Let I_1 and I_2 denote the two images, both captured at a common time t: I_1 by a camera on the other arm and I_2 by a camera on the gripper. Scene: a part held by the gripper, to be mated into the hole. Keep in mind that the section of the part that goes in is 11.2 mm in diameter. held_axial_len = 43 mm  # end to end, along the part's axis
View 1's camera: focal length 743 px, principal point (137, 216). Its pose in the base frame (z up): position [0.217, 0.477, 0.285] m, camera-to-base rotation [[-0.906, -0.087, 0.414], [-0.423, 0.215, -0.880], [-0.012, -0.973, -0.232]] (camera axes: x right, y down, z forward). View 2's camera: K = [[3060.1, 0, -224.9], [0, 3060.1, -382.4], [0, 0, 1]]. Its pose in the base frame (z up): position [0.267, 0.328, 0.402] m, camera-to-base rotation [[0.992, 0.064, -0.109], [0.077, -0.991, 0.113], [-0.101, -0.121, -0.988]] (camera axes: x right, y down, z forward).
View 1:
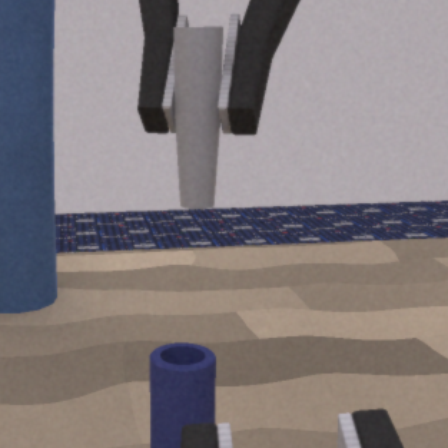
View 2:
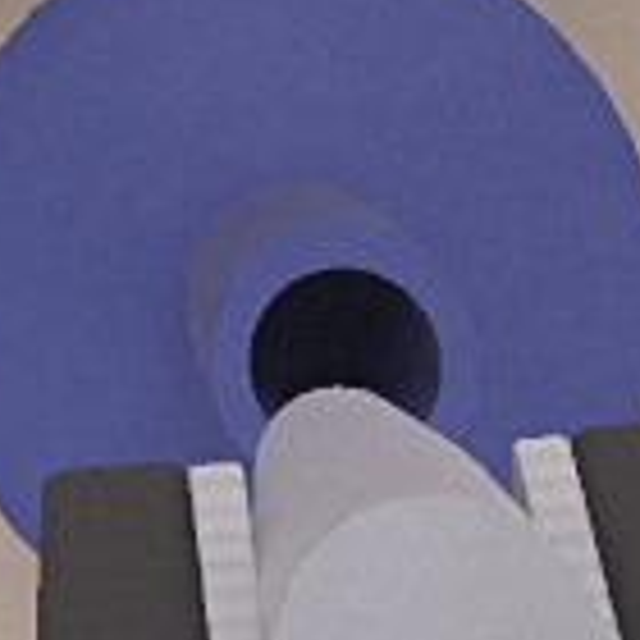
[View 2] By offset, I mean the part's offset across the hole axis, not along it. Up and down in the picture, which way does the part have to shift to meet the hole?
Up
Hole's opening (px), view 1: (182, 355)
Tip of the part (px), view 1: (197, 205)
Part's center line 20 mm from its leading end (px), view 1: (197, 125)
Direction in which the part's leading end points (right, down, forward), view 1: [0.01, 0.97, 0.23]
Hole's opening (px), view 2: (345, 364)
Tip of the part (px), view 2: (341, 475)
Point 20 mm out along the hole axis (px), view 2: (374, 407)
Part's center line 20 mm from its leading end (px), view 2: (379, 547)
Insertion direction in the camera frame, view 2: [0.10, 0.12, 0.99]
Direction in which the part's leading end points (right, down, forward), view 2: [0.10, 0.12, 0.99]
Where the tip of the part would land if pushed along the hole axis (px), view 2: (288, 374)
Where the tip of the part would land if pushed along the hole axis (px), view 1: (196, 356)
